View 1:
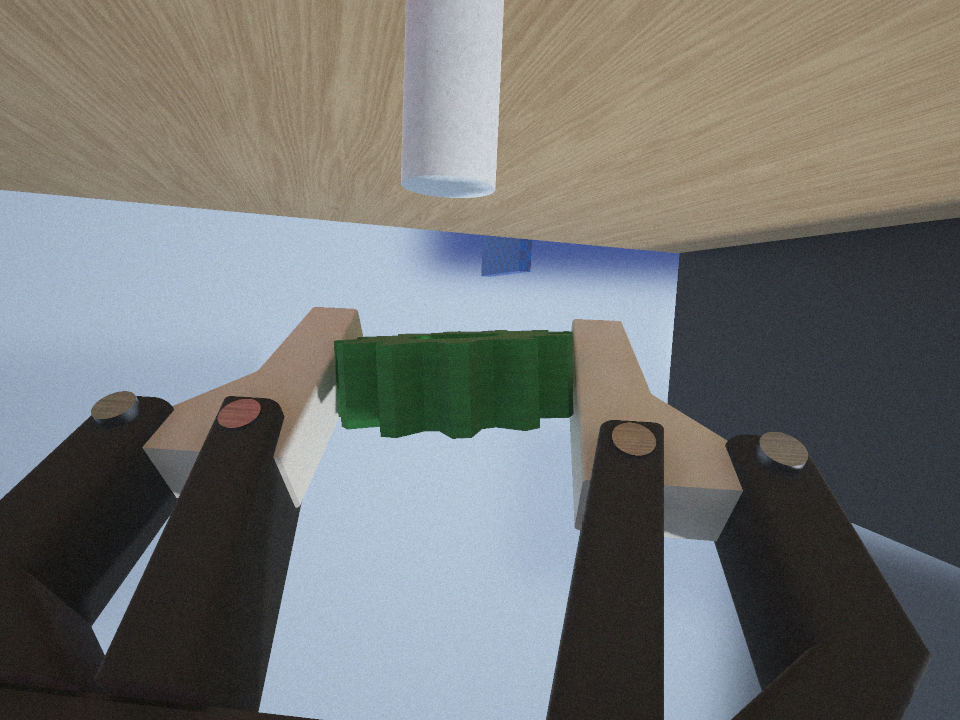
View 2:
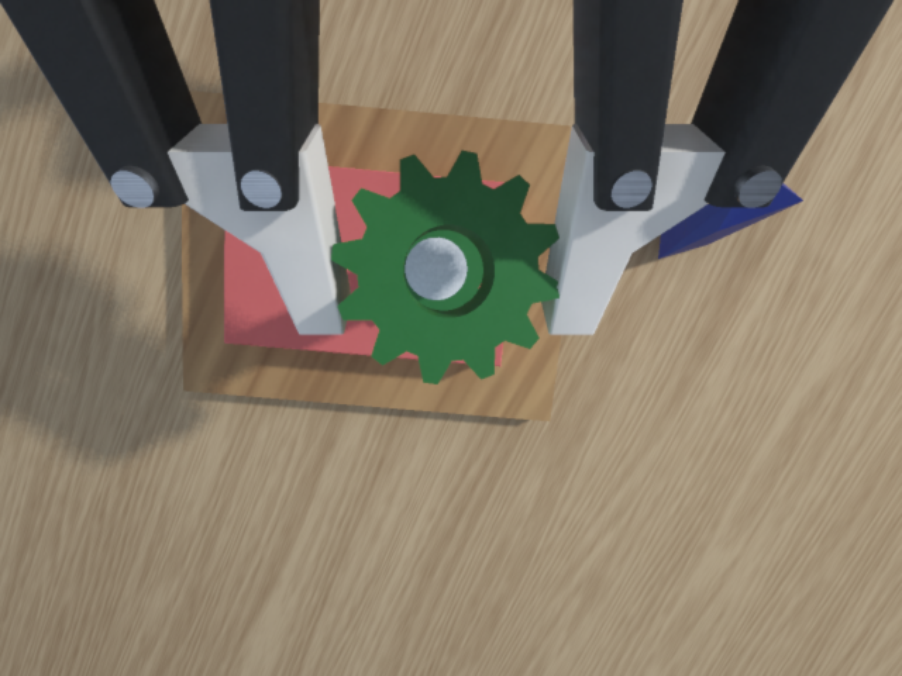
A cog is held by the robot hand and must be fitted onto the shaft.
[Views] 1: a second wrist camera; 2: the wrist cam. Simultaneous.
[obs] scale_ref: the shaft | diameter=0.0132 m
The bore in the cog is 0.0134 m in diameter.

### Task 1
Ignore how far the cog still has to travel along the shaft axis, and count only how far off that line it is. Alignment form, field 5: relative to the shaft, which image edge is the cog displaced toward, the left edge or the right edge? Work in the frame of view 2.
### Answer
Right edge
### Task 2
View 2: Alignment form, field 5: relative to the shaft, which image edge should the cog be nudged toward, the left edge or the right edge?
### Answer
Left edge
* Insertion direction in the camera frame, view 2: [0.00, -0.17, 0.99]
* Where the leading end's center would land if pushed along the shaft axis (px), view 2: [444, 269]
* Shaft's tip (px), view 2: [436, 269]
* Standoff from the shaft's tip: 21 mm
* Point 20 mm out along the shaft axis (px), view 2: [433, 270]
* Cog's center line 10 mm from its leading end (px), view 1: [457, 404]
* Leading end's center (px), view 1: [455, 335]
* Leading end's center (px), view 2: [443, 270]
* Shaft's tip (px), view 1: [448, 187]
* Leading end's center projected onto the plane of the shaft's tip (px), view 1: [460, 187]
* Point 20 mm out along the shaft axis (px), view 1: [443, 330]
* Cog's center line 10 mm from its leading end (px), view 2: [448, 271]
